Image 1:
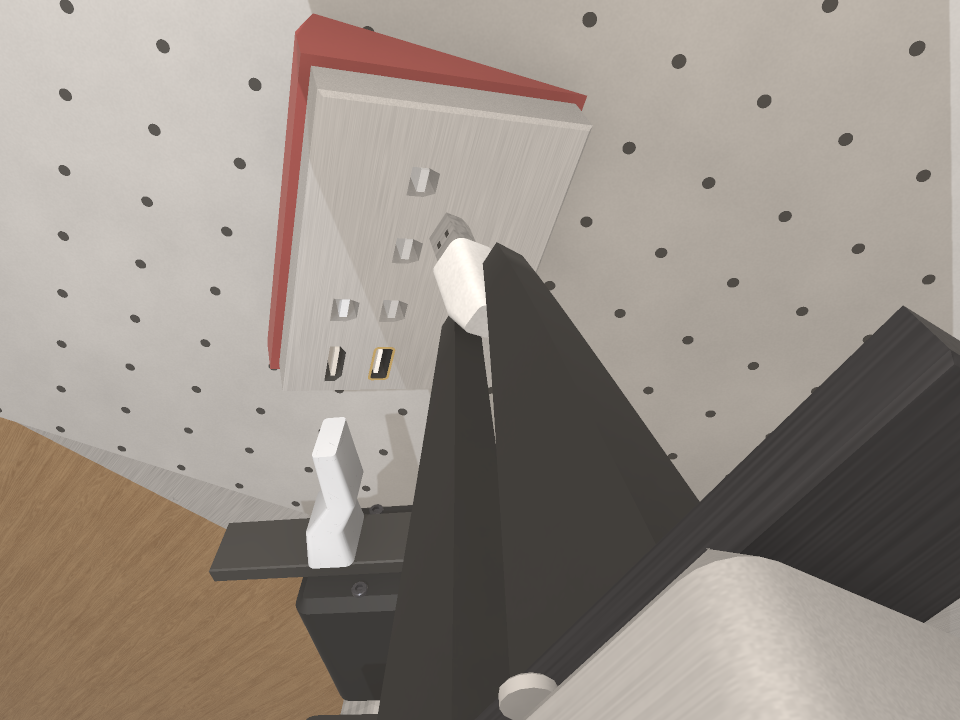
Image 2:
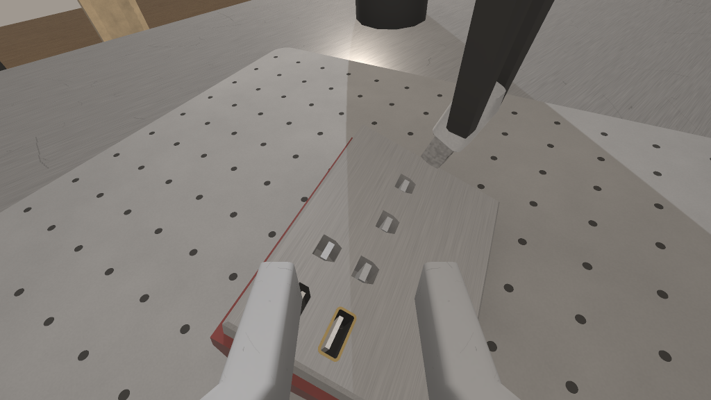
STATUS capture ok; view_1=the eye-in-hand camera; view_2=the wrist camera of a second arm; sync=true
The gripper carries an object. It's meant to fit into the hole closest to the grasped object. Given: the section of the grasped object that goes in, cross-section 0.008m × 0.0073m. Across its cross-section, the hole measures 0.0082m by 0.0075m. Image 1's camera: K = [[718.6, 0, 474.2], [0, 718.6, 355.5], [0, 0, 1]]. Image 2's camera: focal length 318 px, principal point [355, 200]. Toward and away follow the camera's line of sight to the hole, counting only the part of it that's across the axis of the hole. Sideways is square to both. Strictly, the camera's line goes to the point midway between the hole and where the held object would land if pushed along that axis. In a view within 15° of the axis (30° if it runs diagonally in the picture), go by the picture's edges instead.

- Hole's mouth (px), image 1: [423, 182]
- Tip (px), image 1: [450, 229]
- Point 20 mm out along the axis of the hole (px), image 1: [442, 227]
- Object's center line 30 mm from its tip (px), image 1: [483, 313]
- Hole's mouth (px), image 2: [405, 184]
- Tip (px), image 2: [433, 158]
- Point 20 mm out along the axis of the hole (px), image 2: [429, 152]
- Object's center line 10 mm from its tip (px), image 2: [448, 140]
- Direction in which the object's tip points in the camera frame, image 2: [-0.28, 0.51, 0.81]
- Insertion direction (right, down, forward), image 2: [-0.29, 0.53, 0.80]
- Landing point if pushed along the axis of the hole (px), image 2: [410, 188]
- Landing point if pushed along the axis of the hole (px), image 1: [431, 186]
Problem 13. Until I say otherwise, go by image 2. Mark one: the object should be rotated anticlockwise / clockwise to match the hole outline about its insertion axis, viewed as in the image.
anticlockwise
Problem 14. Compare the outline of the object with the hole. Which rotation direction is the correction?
Counterclockwise
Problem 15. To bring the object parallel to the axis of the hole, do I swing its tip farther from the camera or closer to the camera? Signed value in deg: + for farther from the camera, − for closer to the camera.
-2
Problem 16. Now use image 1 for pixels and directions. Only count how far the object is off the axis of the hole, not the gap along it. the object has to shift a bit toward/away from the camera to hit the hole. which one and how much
toward, 2.0 mm
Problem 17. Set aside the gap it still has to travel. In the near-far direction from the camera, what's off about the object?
It's too far from the camera.
